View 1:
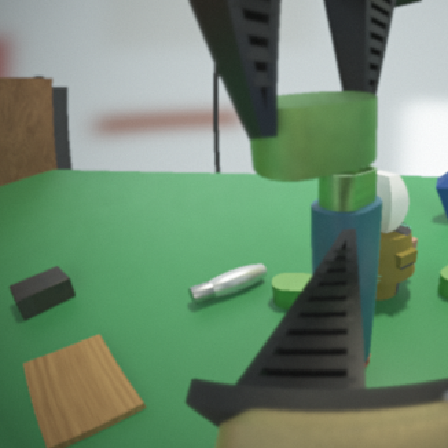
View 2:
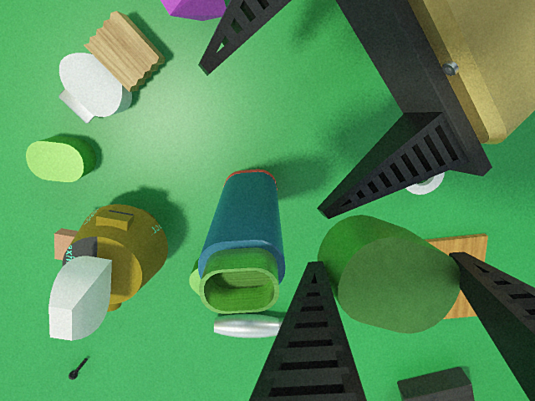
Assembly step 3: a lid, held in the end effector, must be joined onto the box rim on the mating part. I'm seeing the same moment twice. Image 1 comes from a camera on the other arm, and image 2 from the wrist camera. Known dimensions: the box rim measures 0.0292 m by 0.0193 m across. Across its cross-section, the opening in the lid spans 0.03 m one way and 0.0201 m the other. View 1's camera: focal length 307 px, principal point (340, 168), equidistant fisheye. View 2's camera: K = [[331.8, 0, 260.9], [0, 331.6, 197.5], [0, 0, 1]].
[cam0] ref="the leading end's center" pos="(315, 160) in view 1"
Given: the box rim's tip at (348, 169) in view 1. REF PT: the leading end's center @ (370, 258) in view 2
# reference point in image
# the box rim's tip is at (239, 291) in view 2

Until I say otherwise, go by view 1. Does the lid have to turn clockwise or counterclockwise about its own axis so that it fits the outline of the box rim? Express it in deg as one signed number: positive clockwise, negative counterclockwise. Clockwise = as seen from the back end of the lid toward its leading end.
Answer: -26
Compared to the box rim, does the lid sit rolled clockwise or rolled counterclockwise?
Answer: clockwise
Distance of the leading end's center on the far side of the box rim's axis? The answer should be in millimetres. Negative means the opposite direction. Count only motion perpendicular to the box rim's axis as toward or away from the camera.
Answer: -45.4
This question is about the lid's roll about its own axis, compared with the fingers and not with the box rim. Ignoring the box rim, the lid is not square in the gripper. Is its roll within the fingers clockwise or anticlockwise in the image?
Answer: Clockwise
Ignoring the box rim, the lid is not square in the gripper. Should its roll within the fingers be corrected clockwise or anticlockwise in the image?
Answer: Anticlockwise
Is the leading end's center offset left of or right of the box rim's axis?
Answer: left
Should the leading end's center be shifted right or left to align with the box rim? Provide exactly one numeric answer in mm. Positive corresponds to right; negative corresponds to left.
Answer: 11.3
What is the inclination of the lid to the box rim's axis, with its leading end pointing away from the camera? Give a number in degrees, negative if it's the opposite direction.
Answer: 10
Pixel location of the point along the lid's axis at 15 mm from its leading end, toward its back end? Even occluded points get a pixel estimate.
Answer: (313, 106)
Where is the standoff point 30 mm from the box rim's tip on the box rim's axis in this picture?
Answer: (350, 98)
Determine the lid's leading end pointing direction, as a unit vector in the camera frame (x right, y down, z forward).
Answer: [0.01, 0.93, 0.36]
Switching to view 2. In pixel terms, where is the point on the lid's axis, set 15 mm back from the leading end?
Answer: (396, 283)
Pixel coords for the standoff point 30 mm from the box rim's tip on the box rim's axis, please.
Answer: (231, 357)
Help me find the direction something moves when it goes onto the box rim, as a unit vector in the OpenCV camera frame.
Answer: [0.01, -0.36, 0.93]
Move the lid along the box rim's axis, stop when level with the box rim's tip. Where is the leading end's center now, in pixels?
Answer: (360, 240)
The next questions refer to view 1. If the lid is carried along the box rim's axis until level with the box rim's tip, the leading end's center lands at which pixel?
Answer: (315, 200)
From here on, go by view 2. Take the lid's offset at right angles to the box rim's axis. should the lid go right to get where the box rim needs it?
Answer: no
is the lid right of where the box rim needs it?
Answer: yes
